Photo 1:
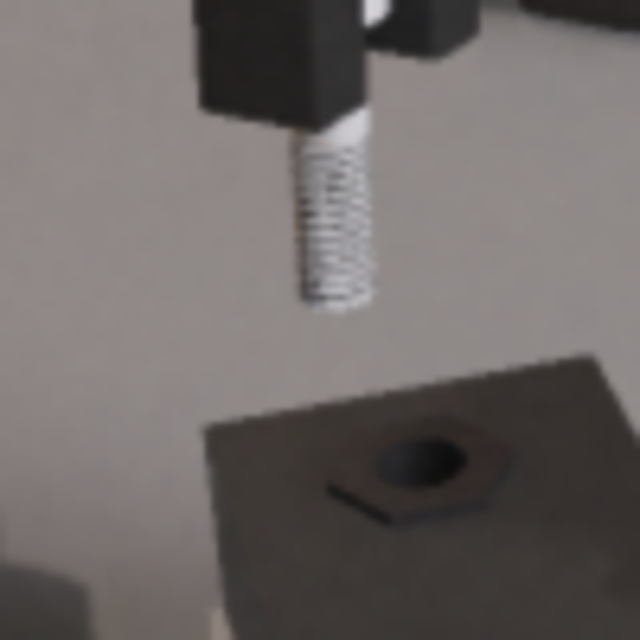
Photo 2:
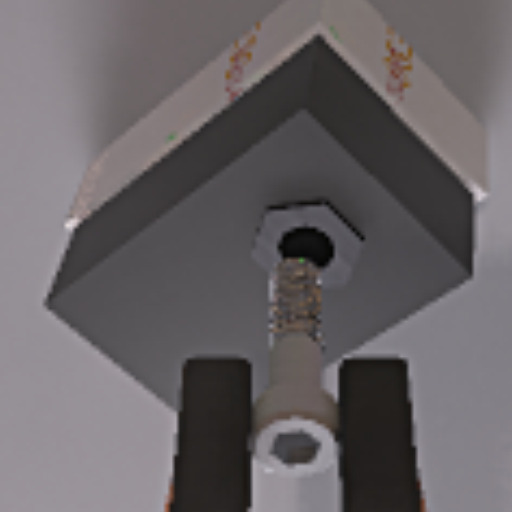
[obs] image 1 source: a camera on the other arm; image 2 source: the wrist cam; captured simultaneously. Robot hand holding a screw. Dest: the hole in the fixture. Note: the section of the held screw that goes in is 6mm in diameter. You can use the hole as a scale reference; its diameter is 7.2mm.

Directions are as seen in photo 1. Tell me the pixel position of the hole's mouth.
(420, 463)
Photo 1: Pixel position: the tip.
(336, 296)
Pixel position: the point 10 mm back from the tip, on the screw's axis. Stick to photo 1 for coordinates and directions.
(331, 172)
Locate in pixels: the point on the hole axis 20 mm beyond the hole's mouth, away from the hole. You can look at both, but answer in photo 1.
(398, 232)
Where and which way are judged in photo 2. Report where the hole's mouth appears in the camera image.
(306, 249)
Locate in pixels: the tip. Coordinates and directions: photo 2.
(295, 277)
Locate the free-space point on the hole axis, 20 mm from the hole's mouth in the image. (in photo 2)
(288, 355)
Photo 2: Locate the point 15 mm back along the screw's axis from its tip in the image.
(295, 364)
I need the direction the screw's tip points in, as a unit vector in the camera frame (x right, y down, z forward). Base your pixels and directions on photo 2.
[0.00, -0.64, 0.77]
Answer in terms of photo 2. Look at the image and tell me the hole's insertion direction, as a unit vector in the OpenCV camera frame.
[0.11, -0.65, 0.76]
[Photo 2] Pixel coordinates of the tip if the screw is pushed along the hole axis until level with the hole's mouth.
(307, 209)
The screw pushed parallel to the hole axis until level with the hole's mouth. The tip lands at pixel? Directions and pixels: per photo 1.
(352, 445)
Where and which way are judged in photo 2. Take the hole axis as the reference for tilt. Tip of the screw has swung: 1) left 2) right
1
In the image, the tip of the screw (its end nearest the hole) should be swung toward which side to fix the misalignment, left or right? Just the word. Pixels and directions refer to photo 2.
right
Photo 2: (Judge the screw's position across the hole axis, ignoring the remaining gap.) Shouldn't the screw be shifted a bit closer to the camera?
No
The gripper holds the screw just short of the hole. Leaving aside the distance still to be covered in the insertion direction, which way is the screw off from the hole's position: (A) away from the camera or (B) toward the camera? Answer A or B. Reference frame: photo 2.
B
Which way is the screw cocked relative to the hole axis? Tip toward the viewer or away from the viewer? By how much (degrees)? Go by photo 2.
2 degrees away
